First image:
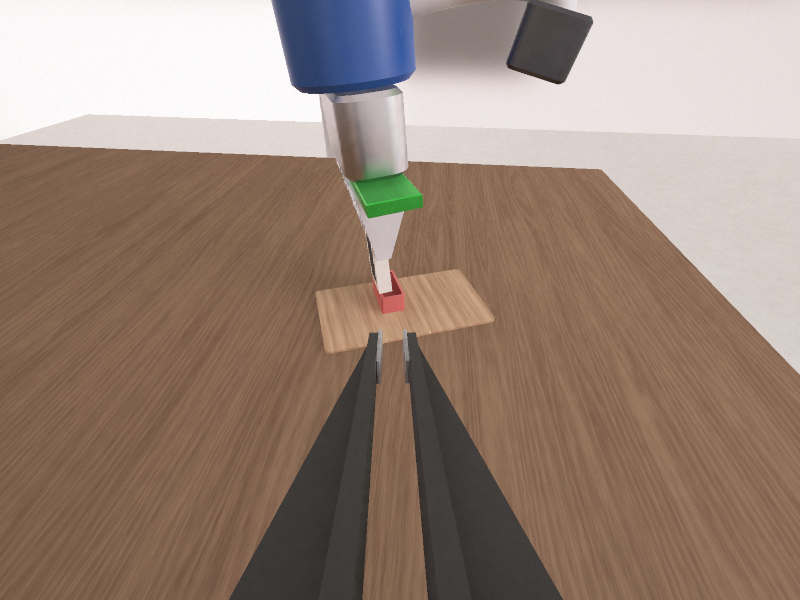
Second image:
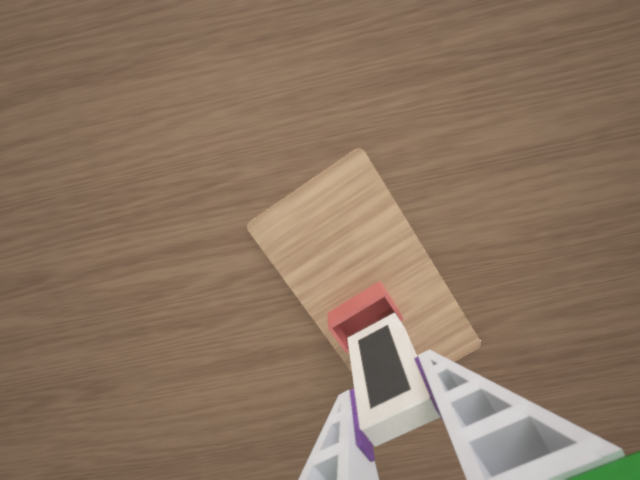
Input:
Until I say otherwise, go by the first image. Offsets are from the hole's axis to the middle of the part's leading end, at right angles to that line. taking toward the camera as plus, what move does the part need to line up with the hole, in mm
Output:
-3 mm

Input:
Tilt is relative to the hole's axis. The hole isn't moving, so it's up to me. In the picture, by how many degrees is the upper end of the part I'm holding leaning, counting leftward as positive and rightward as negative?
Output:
5.9°

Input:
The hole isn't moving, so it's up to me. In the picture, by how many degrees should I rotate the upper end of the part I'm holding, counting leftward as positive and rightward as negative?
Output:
-5.9°

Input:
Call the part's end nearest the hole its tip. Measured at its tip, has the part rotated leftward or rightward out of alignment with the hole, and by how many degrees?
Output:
Rightward, 5.9°

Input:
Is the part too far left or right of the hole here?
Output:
left

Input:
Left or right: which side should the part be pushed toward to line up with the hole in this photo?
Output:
right
